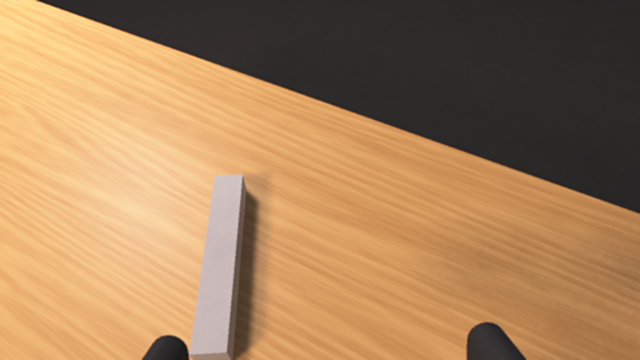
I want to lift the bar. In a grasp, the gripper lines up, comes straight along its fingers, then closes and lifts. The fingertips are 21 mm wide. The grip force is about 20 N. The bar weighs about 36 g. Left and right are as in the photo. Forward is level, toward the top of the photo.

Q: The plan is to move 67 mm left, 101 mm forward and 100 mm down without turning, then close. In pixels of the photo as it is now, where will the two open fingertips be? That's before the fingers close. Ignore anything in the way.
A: (156, 248) and (289, 243)

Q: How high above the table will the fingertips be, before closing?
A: 12 mm

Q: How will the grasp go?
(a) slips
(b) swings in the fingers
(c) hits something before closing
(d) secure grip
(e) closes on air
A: d

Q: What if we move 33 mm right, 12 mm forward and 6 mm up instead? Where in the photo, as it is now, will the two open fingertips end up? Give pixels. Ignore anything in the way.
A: (298, 317) and (570, 306)

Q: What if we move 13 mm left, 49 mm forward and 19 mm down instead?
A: (193, 256) and (397, 248)

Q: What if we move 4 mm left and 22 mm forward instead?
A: (189, 297) and (439, 287)
